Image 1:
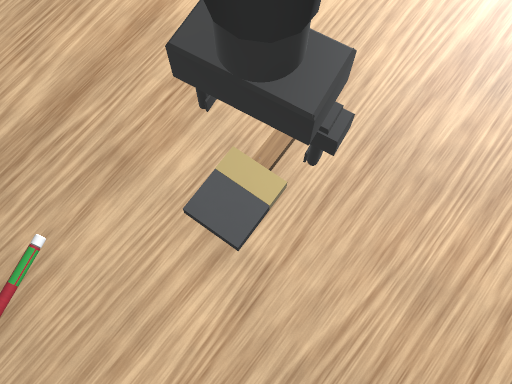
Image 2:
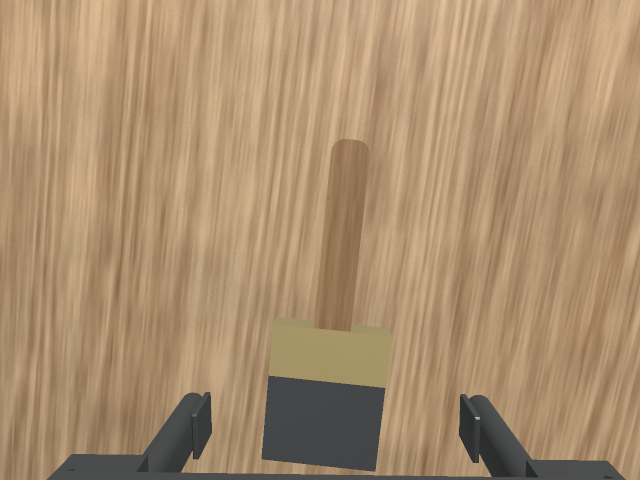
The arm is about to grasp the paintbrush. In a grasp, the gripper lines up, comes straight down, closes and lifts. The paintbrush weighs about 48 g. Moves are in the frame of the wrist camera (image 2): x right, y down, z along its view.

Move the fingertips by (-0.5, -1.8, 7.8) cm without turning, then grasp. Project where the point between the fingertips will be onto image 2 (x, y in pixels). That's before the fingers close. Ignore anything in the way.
(320, 317)

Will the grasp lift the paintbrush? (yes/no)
yes
